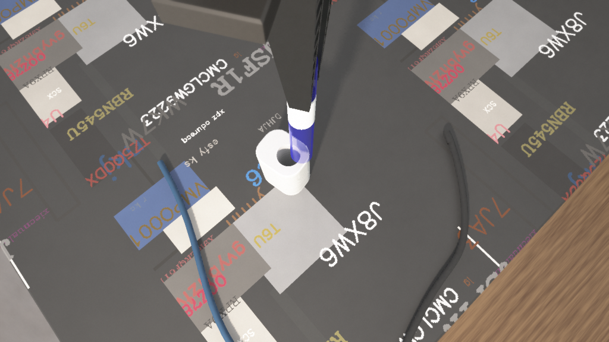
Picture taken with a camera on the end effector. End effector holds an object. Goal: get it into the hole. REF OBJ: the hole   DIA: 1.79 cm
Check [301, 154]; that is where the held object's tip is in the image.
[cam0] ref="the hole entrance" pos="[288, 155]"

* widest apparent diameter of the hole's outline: 24 px
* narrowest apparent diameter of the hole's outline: 22 px
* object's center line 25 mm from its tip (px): [301, 138]
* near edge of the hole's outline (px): [289, 166]
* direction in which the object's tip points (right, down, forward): [-0.01, 0.37, 0.93]
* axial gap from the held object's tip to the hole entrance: 5.2 mm
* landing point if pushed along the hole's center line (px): [301, 156]
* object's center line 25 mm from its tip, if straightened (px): [300, 140]
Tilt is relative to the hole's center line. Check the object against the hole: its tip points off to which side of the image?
Left
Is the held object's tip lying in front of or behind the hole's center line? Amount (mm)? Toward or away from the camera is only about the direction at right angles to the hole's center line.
2.4 mm in front
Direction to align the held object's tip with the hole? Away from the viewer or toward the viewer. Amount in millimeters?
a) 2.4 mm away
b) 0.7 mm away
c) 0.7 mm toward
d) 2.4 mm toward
a
